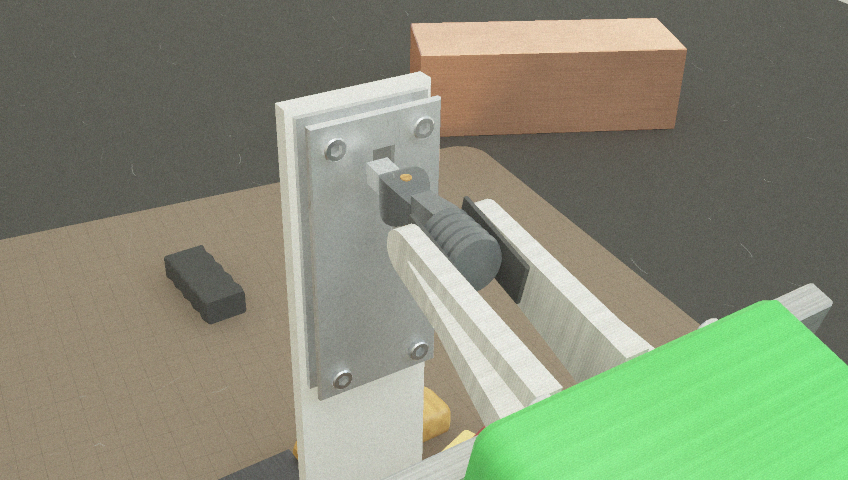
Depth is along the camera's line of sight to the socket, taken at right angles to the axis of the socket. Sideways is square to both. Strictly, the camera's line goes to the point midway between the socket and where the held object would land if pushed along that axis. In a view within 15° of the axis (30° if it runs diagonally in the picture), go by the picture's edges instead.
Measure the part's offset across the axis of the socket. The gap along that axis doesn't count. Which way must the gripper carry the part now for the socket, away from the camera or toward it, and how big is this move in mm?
Away from the camera, 2.9 mm.

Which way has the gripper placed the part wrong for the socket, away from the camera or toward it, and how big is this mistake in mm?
Toward the camera, 2.9 mm.

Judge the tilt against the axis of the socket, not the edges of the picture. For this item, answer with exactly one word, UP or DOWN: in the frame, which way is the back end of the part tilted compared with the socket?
DOWN

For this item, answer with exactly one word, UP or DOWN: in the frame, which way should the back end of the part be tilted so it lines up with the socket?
UP

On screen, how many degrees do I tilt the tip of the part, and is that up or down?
4°, down

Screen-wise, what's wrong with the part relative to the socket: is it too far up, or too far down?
It's too far down on the screen.
